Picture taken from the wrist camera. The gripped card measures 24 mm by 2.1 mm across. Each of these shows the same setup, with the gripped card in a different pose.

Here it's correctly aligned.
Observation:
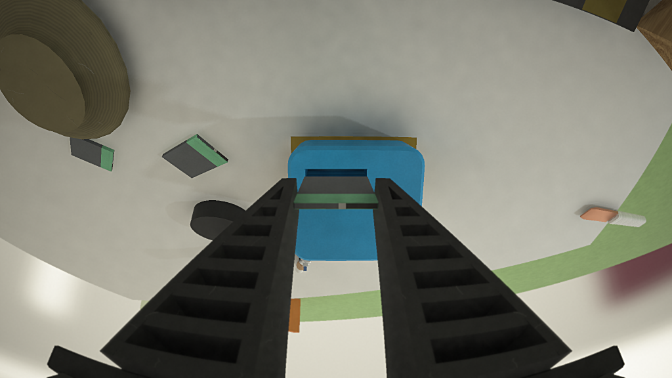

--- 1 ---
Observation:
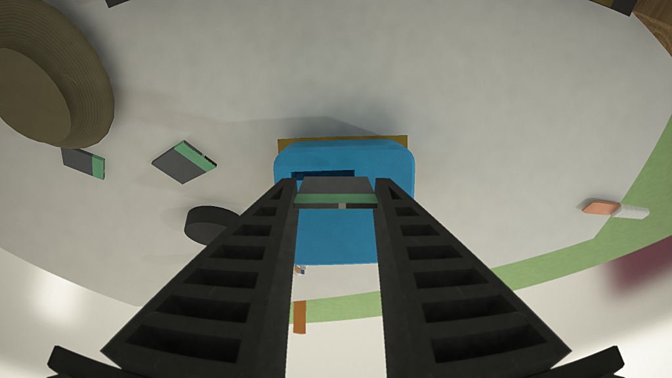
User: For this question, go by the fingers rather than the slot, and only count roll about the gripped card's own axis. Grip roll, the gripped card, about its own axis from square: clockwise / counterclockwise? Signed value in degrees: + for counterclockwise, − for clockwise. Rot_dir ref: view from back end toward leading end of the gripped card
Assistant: 0
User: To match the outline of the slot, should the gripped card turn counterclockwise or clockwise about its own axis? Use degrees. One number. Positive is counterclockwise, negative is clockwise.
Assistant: 2
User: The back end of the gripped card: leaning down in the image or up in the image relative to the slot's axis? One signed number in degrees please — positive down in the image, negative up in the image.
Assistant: 0
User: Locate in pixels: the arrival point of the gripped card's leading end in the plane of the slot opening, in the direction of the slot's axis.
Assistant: [335, 175]
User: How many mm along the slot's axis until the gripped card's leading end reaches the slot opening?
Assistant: Hard to tell from nearly end-on: about 0 to 13 mm. A look from the side would settle it.

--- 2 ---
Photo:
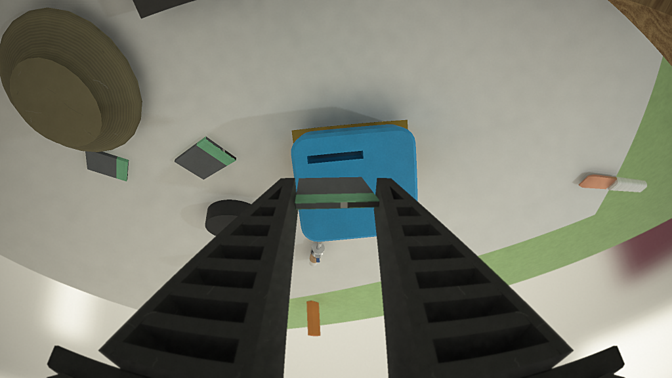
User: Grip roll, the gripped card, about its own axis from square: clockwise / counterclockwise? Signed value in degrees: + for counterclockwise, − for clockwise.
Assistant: 0
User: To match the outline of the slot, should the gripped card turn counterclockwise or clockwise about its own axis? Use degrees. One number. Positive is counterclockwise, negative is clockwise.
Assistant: 6
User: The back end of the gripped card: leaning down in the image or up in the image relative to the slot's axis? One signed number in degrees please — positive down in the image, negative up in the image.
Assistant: -1
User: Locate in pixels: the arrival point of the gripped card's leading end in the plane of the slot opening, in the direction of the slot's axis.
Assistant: [331, 167]
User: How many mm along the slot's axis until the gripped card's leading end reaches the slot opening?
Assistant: Hard to tell from nearly end-on: about 17 to 32 mm. A look from the side would settle it.

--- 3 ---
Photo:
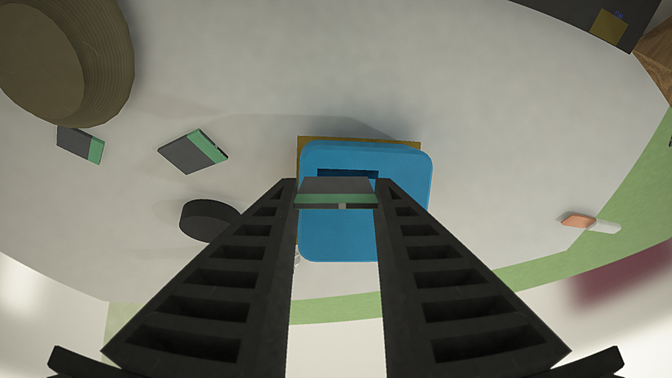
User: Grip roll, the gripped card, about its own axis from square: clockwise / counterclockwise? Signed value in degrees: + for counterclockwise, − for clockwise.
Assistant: 0
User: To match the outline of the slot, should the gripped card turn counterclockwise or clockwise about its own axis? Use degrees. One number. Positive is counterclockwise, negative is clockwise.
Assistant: -3
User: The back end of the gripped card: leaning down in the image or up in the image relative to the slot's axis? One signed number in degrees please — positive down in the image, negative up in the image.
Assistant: 1
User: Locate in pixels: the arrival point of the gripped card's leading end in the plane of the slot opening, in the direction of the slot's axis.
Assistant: [333, 173]
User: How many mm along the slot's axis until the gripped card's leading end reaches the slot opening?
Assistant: Hard to tell from nearly end-on: about 3 to 17 mm. A look from the side would settle it.

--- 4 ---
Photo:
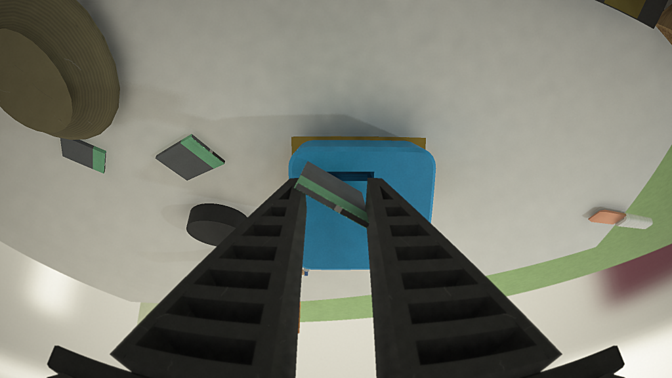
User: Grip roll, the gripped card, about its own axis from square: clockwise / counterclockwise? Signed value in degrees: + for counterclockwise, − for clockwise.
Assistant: -31
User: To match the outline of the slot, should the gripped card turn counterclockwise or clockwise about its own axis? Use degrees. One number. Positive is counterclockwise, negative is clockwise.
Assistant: 31
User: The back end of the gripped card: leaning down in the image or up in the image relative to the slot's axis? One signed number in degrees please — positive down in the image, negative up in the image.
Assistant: 0
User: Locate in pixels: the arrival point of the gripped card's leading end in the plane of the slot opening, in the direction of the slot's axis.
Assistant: [333, 178]
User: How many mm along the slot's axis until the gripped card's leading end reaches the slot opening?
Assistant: Hard to tell from nearly end-on: about 0 to 7 mm. A look from the side would settle it.

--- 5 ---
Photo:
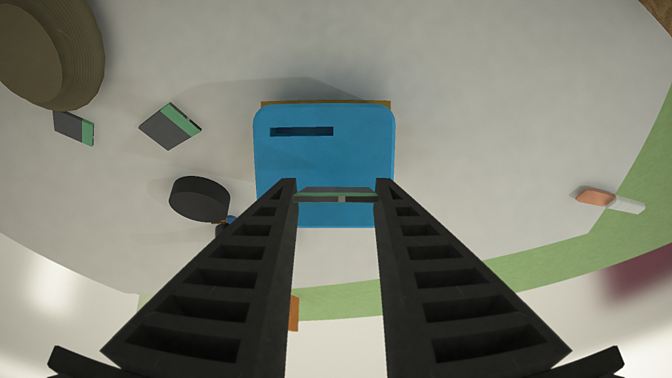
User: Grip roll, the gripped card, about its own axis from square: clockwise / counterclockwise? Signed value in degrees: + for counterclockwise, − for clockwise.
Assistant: 0
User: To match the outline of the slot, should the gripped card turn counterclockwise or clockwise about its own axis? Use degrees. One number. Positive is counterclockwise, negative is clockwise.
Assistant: 0
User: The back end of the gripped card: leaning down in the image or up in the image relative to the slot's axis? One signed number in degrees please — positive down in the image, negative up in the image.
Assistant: -11
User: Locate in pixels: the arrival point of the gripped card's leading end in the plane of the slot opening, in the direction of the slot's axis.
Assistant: [337, 183]
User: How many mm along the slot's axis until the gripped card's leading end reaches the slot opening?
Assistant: Hard to tell from nearly end-on: about 2 to 15 mm. A look from the side would settle it.

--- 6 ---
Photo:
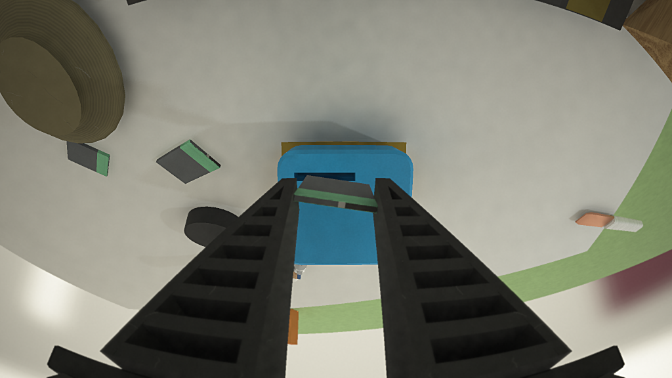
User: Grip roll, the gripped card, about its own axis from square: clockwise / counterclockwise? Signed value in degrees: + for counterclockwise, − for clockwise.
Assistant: -8
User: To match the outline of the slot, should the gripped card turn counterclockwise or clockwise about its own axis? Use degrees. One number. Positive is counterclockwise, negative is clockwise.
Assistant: 8
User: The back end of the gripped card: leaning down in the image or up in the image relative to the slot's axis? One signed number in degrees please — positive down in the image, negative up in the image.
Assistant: -1
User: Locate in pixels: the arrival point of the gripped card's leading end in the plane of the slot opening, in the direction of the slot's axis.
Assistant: [337, 176]
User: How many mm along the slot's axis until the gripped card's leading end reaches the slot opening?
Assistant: Hard to tell from nearly end-on: about 4 to 18 mm. A look from the side would settle it.

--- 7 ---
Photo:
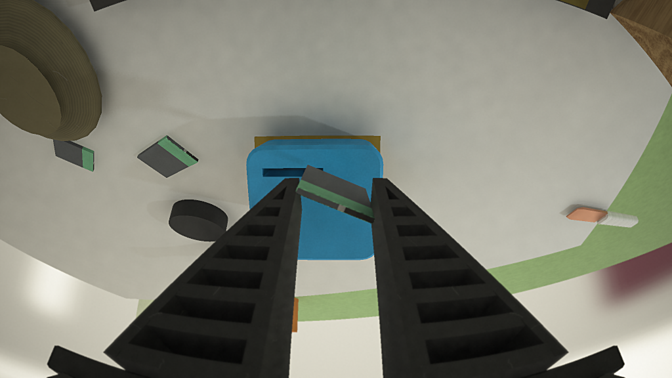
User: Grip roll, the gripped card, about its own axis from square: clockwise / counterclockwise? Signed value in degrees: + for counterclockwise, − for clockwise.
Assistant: -23
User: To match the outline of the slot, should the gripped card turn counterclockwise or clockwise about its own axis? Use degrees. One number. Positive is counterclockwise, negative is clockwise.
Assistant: 23
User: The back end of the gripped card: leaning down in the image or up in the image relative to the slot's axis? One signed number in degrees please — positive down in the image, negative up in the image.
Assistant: 0
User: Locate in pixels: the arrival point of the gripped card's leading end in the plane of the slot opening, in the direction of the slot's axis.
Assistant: [335, 173]
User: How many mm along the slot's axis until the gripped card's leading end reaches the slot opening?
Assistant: Hard to tell from nearly end-on: about 3 to 17 mm. A look from the side would settle it.
